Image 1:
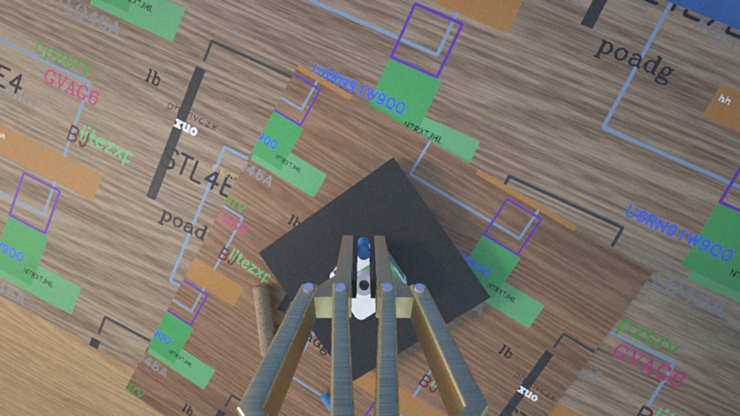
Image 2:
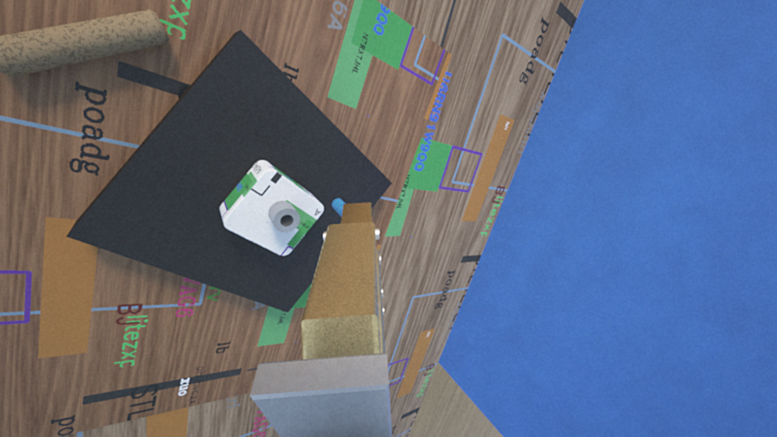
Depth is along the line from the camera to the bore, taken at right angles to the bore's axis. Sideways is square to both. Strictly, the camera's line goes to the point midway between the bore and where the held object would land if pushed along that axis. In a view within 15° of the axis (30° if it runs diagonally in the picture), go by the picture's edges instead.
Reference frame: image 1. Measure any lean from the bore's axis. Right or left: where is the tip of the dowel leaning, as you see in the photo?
left
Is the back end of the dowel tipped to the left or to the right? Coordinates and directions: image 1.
right
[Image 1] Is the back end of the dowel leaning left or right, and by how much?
Right, 7°
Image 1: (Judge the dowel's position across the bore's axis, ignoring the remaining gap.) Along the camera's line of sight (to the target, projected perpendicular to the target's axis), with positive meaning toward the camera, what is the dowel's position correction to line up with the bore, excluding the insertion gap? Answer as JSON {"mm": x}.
{"mm": -29.0}
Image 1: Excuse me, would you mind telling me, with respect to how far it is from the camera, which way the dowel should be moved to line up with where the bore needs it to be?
Farther from the camera
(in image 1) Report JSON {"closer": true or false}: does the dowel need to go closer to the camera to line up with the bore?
{"closer": false}
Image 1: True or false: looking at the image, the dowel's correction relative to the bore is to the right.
True
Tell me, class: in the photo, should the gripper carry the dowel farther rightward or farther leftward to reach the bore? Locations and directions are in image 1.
It should carry it farther rightward.
